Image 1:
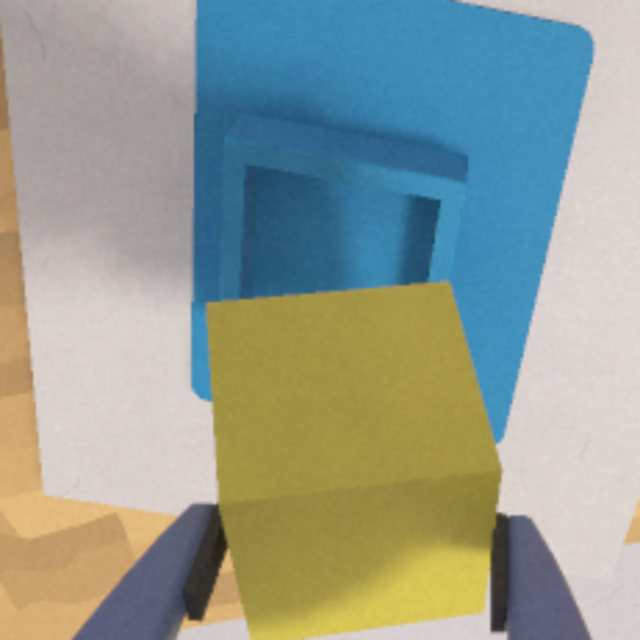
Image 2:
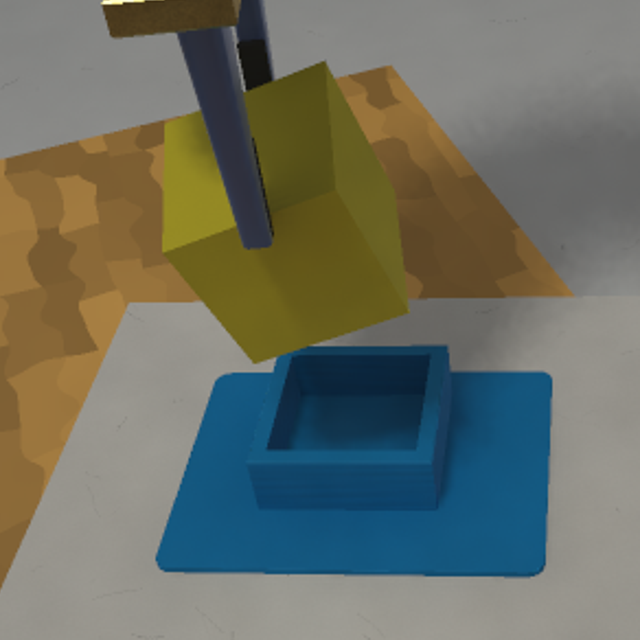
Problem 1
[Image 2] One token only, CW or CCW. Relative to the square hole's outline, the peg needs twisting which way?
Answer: CW

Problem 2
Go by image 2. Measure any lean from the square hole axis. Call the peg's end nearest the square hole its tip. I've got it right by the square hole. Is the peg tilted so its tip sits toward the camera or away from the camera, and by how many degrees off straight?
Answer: Tip away from the camera, 11.9°

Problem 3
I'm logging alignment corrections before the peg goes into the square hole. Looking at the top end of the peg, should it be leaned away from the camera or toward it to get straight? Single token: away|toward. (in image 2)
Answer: away

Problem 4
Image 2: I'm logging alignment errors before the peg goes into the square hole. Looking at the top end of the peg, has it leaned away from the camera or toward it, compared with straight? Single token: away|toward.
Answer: toward

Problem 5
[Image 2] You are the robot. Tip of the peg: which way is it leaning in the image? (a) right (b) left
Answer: a

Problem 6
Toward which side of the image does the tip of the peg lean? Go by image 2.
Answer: Right

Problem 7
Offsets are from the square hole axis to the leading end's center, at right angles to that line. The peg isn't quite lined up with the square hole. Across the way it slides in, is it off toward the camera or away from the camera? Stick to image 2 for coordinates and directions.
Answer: toward

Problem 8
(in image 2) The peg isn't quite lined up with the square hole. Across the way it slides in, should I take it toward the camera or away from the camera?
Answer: away

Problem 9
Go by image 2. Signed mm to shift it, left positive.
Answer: -1.0 mm

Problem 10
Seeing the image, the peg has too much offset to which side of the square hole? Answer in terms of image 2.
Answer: The left
